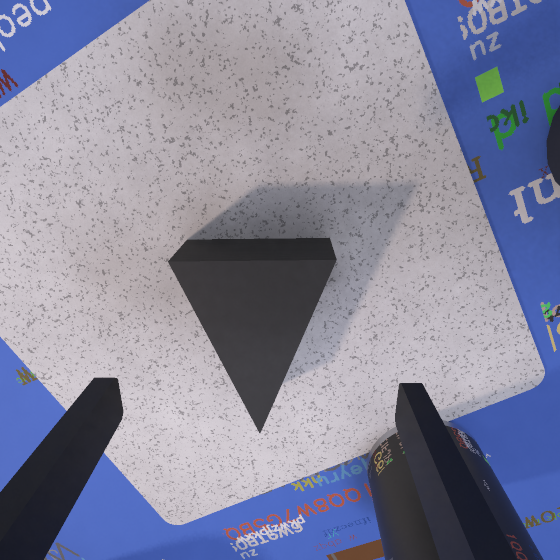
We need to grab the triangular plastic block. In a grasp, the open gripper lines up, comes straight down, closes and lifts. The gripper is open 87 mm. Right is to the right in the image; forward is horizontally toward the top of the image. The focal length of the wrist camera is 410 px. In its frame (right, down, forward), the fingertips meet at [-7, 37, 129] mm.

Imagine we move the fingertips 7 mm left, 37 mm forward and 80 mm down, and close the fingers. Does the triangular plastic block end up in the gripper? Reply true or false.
false

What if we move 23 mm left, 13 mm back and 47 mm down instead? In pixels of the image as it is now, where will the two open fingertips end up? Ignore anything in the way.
[115, 350] and [314, 354]

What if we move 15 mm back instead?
[127, 433] and [391, 439]
